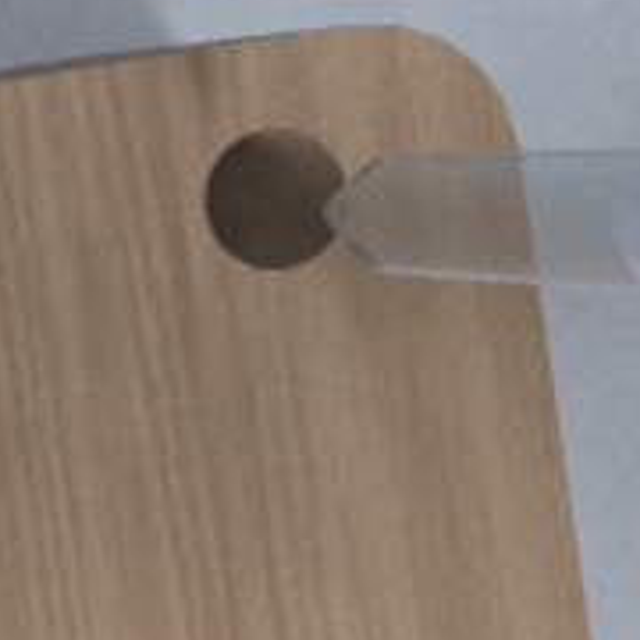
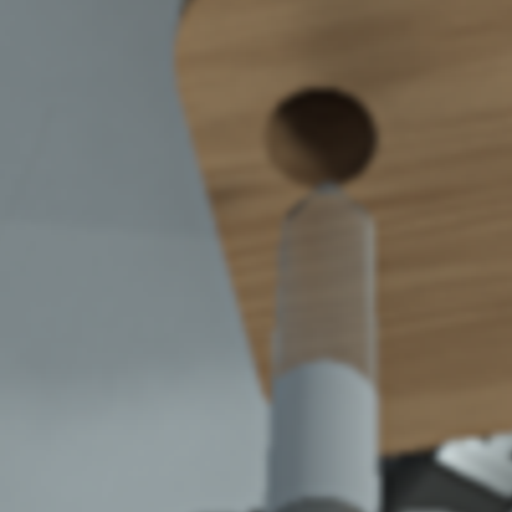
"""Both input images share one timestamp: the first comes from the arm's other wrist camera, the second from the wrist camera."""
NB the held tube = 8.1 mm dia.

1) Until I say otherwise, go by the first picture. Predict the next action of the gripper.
It's lined up and straight, so guide it straight in.
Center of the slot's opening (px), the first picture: [275, 199]
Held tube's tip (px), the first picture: [337, 211]
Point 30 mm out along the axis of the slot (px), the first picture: [563, 204]
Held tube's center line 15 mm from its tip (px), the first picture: [480, 215]
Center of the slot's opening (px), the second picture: [321, 138]
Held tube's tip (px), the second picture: [328, 192]
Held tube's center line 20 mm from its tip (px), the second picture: [325, 317]
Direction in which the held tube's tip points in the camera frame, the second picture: [0.00, -0.65, 0.76]
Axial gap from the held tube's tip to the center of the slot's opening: 8.7 mm
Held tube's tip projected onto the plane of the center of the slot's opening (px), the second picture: [329, 145]
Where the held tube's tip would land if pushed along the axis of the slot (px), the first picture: [265, 209]
